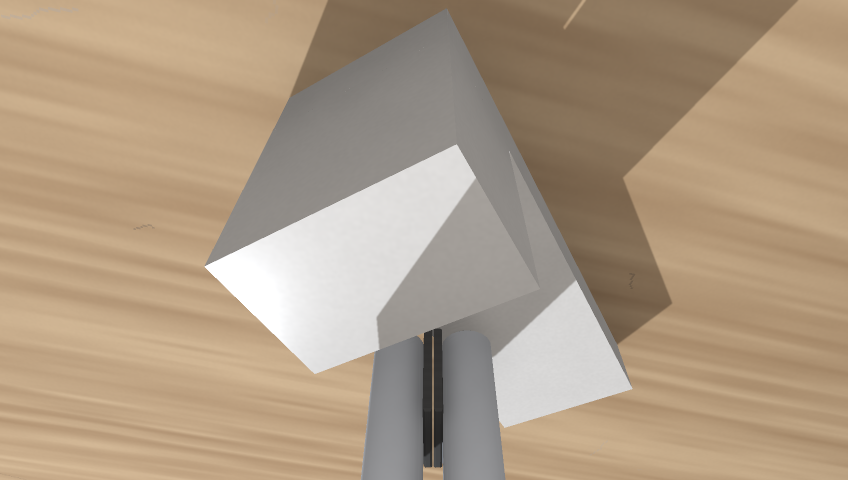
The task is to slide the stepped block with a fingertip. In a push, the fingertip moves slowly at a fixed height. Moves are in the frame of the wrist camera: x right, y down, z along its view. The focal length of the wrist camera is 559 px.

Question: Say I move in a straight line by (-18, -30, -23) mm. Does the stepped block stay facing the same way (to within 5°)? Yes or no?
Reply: No
